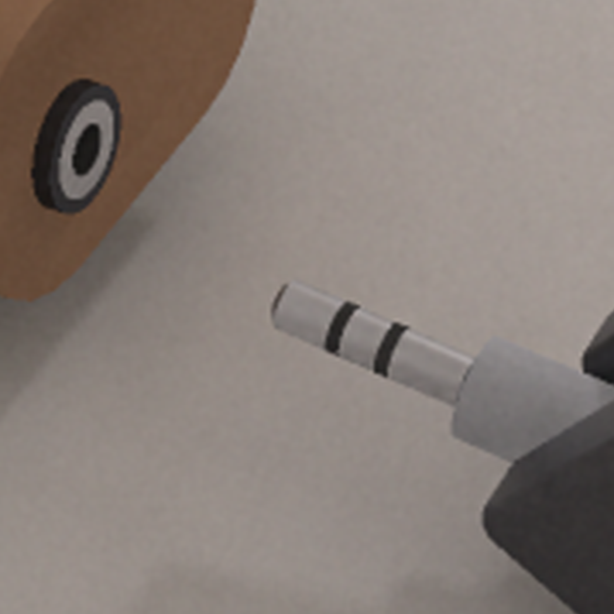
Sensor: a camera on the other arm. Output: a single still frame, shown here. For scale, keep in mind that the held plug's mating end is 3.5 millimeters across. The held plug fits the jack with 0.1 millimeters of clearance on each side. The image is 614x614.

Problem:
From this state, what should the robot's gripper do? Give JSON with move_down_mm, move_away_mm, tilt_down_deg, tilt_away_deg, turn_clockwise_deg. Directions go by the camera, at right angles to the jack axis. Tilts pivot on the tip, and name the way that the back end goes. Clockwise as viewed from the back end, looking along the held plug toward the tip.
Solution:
{"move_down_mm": -5.6, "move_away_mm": -2.0, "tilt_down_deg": -5, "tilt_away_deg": -4, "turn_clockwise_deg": 0}
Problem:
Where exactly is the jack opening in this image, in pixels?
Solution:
(86, 149)
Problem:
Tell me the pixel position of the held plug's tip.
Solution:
(279, 301)
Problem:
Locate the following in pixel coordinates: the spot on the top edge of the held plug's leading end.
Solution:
(287, 283)
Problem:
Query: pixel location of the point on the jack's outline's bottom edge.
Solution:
(77, 176)
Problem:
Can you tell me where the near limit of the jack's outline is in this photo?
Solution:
(74, 145)
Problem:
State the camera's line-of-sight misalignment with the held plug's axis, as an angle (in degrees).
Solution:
73
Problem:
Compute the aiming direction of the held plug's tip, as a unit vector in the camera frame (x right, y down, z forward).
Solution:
[-0.88, -0.37, 0.29]
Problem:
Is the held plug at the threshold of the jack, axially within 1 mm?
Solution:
No
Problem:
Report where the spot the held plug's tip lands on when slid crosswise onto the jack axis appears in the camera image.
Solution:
(295, 214)
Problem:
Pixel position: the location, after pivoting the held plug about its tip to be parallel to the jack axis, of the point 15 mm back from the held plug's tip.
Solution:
(493, 370)
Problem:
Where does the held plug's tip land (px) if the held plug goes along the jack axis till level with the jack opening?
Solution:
(73, 234)
